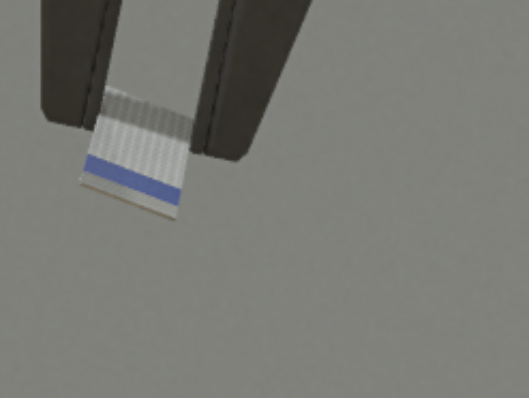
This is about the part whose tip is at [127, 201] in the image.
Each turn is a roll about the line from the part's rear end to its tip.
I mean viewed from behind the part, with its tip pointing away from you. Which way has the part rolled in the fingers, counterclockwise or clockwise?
counterclockwise
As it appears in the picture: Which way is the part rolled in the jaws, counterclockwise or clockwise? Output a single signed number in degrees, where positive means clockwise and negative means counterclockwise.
9
